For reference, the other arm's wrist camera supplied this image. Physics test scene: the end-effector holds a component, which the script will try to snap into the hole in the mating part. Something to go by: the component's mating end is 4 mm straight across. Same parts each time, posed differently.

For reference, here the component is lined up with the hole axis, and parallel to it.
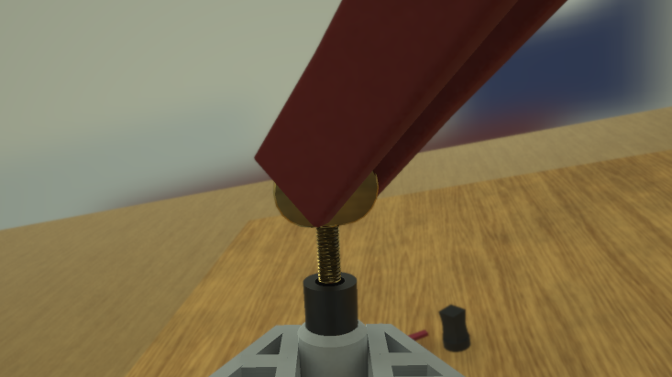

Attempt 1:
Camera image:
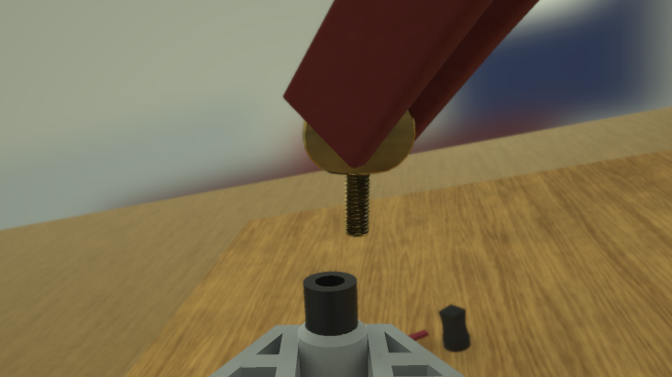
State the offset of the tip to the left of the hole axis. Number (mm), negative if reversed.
-4.7
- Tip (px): (356, 233)
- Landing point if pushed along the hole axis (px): (358, 285)
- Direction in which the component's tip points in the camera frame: [0.01, 0.93, 0.36]

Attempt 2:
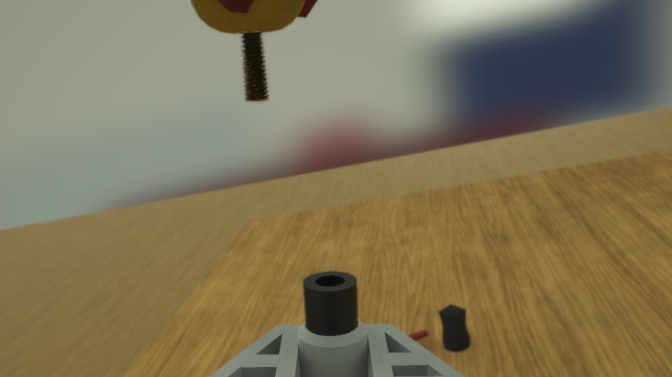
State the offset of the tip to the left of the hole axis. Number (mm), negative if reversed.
9.9
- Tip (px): (257, 100)
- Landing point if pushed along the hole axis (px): (272, 277)
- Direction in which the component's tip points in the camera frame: [0.04, 0.91, 0.41]

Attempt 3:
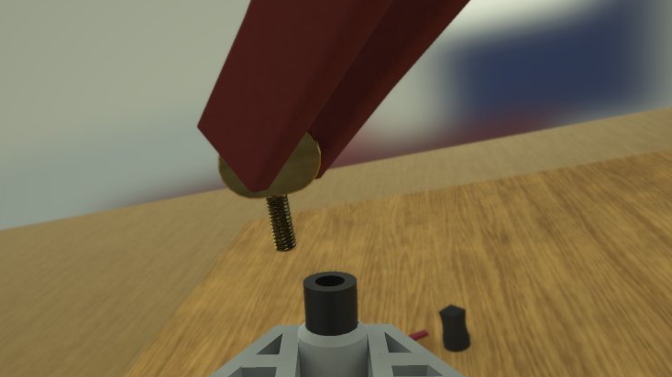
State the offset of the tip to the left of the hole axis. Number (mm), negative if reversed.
7.2
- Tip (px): (286, 248)
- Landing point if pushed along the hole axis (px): (288, 273)
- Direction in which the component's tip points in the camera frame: [0.15, 0.91, 0.37]

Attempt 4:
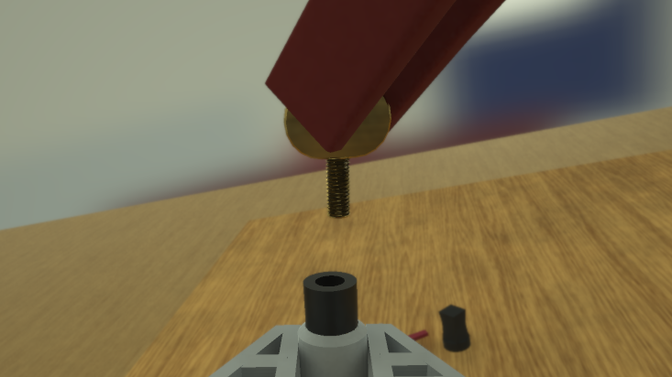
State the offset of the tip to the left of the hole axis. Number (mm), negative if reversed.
-1.9
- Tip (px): (338, 215)
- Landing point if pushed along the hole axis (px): (340, 274)
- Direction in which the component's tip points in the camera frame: [0.02, 0.93, 0.37]

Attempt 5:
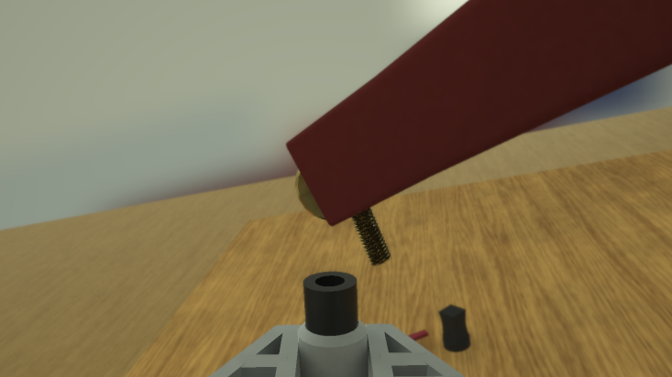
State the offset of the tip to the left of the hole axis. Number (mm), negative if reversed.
-8.9
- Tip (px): (381, 260)
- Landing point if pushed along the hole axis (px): (381, 274)
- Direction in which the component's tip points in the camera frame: [0.40, 0.88, 0.27]

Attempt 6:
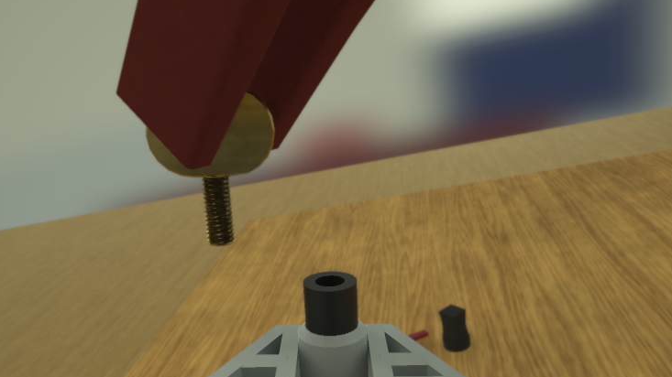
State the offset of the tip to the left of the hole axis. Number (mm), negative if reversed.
16.5
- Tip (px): (221, 242)
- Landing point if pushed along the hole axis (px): (229, 312)
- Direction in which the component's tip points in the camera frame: [0.02, 0.94, 0.35]

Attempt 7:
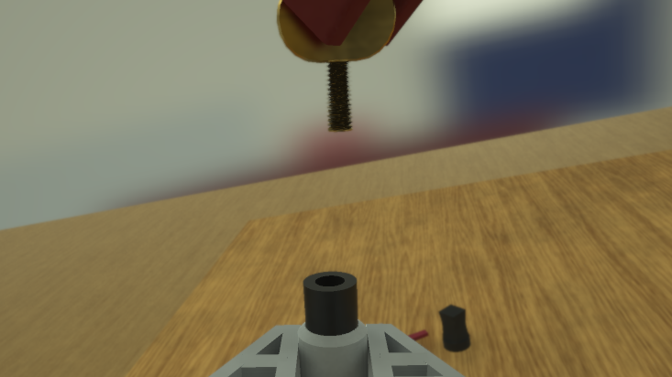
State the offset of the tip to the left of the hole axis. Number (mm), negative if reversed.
-2.7
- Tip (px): (340, 130)
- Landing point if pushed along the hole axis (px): (345, 284)
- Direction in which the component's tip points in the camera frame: [0.05, 0.94, 0.33]
